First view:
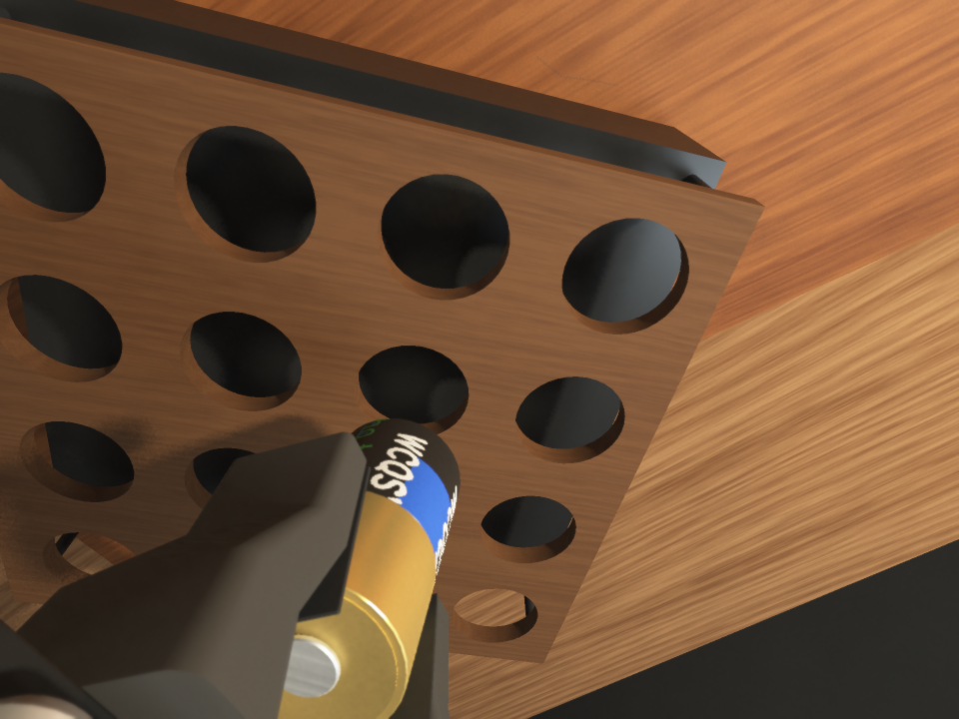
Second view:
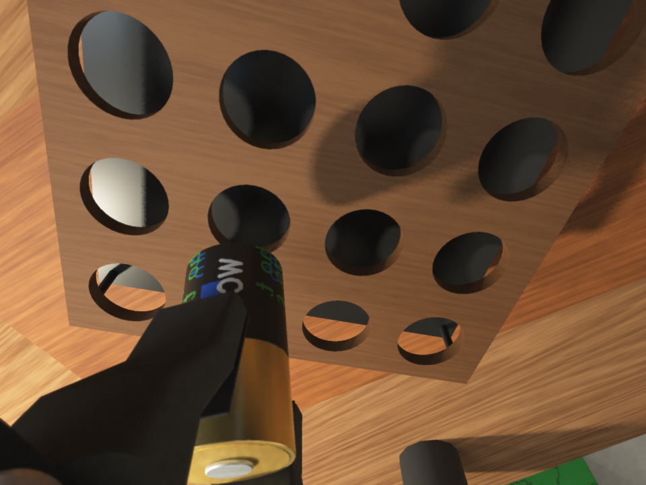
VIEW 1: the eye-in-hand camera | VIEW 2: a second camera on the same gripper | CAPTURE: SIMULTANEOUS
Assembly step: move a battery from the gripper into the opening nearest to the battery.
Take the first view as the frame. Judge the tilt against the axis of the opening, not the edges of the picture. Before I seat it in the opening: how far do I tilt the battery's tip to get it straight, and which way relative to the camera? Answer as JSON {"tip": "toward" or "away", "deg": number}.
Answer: {"tip": "toward", "deg": 13}
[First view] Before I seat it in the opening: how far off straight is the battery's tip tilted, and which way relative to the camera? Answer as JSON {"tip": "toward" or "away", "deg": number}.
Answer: {"tip": "away", "deg": 13}
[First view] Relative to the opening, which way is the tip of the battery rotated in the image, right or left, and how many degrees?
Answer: Right, 9 degrees
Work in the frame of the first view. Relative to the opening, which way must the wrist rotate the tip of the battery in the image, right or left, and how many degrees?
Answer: Left, 9 degrees
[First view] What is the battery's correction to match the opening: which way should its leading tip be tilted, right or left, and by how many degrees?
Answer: Left, 9 degrees
